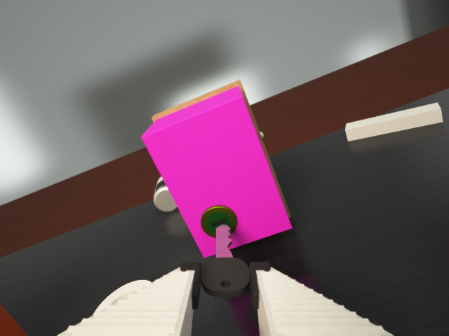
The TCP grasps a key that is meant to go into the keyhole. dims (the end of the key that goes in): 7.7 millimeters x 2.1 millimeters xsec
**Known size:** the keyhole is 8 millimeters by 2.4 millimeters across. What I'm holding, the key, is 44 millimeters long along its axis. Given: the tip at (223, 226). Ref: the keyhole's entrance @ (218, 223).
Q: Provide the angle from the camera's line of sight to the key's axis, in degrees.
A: 34.5°
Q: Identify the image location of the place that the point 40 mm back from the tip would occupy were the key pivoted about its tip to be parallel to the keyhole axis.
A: (223, 282)
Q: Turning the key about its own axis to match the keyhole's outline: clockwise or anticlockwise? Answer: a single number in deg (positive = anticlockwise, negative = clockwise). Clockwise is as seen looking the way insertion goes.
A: +21.9
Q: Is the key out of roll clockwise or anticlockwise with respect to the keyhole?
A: Clockwise
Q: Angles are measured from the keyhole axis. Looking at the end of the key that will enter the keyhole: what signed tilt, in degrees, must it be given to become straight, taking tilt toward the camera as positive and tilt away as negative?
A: -2.6°
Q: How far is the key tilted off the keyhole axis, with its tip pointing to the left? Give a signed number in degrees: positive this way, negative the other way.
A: +1.0
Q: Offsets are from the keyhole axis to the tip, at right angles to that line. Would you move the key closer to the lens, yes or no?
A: No
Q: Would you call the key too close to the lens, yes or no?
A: Yes
